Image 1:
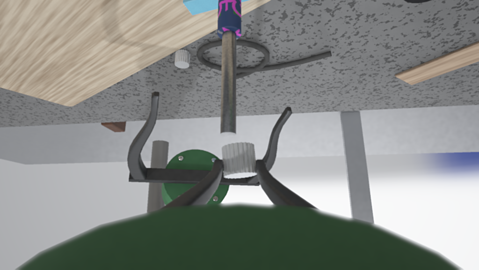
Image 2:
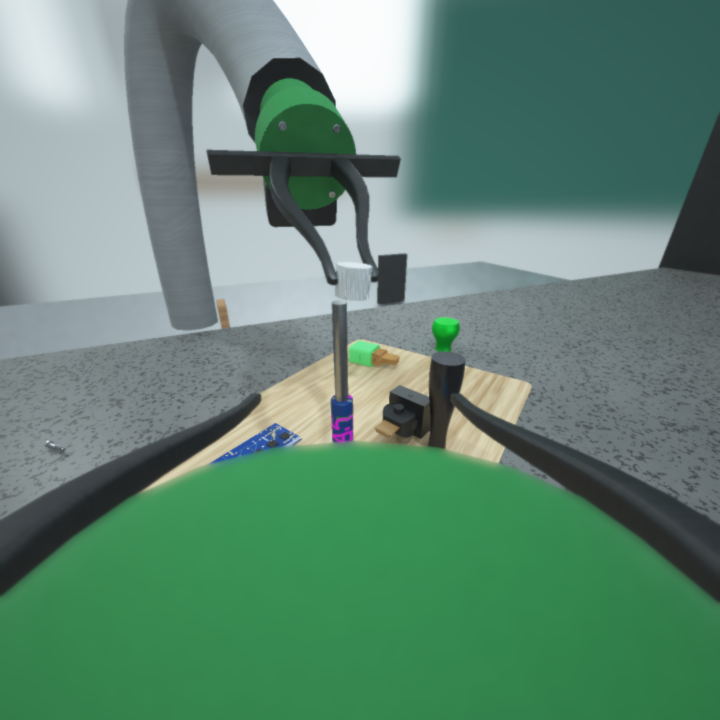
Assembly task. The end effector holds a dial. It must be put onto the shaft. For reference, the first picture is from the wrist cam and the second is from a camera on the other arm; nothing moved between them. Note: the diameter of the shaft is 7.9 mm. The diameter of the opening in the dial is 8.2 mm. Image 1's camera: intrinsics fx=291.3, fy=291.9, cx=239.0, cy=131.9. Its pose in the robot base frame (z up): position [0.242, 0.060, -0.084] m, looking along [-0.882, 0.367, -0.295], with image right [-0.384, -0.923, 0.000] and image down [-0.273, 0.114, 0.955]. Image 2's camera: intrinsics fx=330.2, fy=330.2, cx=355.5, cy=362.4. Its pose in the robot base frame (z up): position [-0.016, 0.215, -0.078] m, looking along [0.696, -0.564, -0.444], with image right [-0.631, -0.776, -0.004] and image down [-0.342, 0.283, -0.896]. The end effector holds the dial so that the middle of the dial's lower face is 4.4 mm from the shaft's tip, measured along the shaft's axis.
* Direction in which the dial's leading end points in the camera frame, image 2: [-0.09, 0.90, 0.42]
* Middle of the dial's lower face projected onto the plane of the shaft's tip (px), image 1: (237, 138)
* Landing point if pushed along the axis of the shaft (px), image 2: (351, 305)
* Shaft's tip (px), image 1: (228, 134)
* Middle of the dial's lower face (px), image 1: (237, 146)
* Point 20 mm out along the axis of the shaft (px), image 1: (227, 174)
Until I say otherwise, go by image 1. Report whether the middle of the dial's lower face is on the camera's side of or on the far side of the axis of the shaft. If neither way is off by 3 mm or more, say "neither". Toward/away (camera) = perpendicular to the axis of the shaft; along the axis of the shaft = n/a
Far side
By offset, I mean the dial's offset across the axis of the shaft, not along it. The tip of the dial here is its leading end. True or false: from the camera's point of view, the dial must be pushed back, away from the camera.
False
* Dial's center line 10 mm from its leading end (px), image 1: (239, 165)
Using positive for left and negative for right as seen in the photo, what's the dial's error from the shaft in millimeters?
-4.9 mm
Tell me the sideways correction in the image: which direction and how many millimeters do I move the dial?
Left, 4.9 mm
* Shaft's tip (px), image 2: (339, 302)
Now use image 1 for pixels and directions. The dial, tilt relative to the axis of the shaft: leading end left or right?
Left
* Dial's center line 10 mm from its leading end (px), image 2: (353, 275)
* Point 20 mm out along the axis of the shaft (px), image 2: (338, 261)
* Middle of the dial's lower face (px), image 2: (351, 296)
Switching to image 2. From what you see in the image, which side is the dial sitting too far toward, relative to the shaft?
The right
